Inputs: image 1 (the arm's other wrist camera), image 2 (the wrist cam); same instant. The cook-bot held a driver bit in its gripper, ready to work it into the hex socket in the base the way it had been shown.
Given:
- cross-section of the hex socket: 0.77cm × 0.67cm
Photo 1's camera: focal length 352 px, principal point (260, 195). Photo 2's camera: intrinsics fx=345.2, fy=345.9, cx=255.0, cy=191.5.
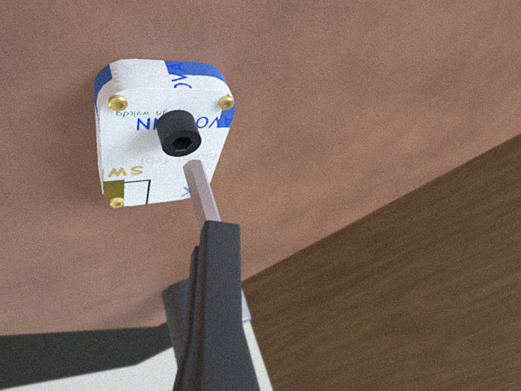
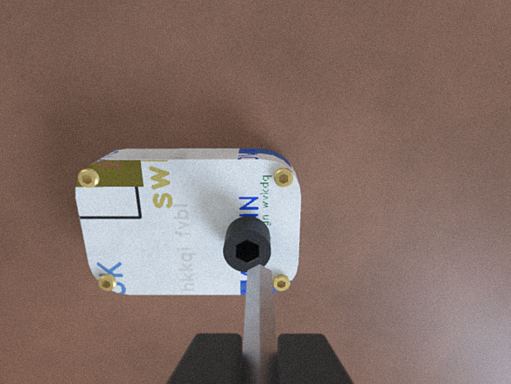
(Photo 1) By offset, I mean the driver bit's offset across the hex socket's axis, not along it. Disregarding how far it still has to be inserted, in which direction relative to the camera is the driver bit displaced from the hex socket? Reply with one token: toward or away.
toward

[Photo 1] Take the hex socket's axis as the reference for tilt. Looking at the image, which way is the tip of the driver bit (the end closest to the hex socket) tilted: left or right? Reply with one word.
right

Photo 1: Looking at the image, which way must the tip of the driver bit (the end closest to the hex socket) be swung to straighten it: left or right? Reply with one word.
left

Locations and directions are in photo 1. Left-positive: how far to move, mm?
1 mm
